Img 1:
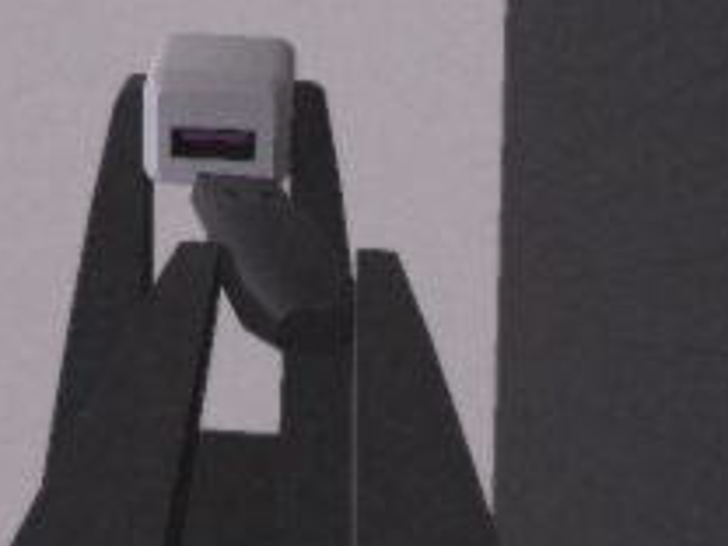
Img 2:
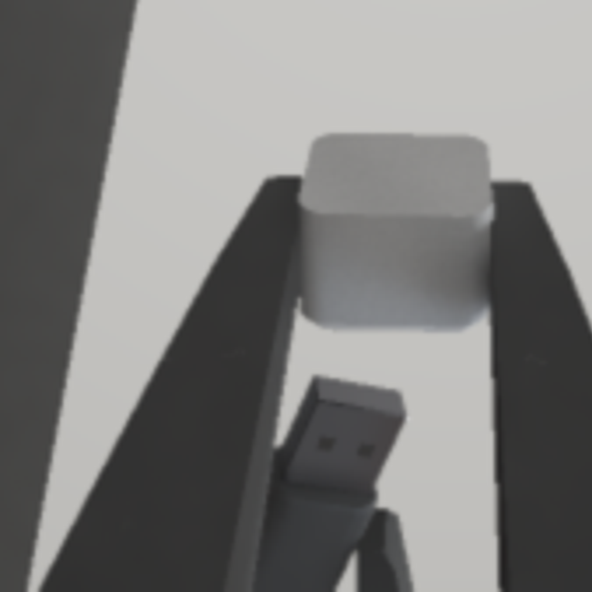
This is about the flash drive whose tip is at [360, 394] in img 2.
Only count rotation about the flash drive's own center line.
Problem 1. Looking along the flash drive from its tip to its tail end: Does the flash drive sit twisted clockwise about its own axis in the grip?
No
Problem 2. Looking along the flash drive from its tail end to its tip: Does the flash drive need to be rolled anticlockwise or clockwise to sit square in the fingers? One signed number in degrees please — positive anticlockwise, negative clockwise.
14
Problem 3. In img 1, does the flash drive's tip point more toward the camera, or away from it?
Away
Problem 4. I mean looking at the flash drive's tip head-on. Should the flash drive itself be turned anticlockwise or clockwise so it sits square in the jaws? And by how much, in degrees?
Clockwise, 14°
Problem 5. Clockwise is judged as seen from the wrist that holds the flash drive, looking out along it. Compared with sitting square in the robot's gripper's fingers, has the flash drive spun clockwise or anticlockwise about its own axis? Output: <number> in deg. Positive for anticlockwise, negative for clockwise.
-14
